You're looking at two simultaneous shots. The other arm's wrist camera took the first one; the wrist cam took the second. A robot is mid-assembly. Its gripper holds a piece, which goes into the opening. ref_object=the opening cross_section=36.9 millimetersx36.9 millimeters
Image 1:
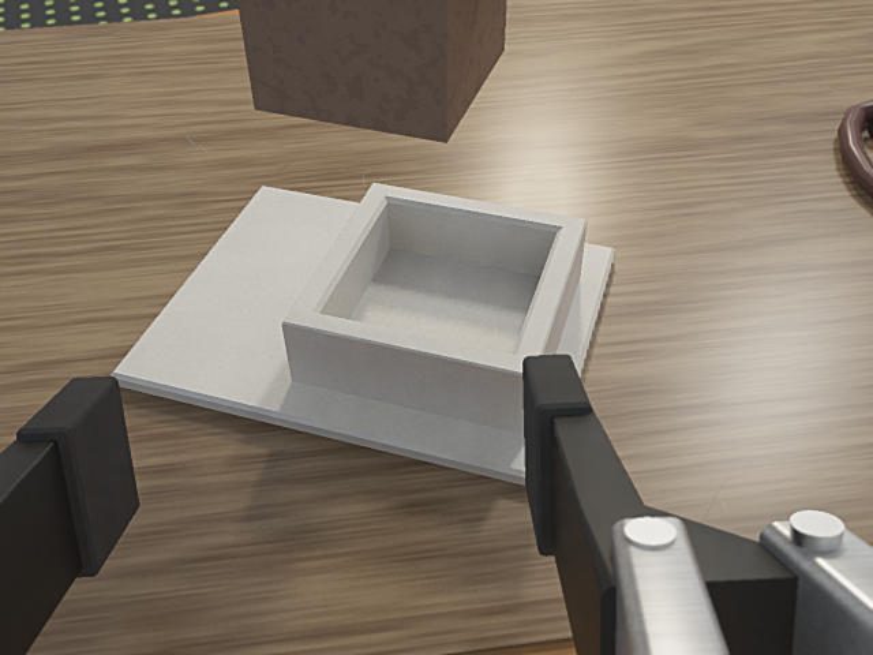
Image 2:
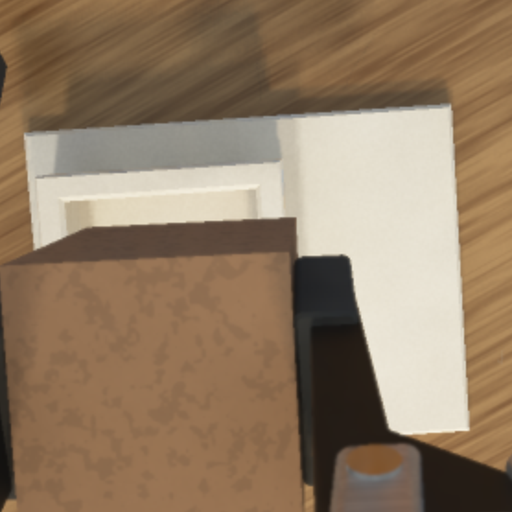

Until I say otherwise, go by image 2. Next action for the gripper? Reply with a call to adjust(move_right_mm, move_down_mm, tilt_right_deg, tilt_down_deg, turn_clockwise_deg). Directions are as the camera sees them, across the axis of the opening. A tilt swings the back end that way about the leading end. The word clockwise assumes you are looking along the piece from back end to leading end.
adjust(-9.9, 0.4, 0, 0, -1)
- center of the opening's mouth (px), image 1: (443, 267)
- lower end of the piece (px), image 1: (385, 78)
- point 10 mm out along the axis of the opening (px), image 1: (443, 225)
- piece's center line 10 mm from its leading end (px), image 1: (382, 21)
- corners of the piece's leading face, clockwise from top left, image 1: (335, 25), (504, 50), (446, 143), (254, 109)
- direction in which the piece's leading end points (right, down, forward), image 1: [0.01, 0.73, 0.68]
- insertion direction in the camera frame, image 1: [0.02, 0.73, 0.68]
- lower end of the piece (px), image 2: (197, 325)
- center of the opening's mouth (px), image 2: (166, 290)
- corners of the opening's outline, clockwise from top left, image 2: (63, 201), (255, 189), (269, 378), (79, 391)
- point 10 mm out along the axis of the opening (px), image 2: (159, 299)
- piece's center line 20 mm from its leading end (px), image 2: (181, 353)
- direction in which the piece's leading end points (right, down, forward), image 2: [0.01, -0.09, 1.00]
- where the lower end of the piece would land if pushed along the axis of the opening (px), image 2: (218, 288)
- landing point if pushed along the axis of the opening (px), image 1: (396, 257)
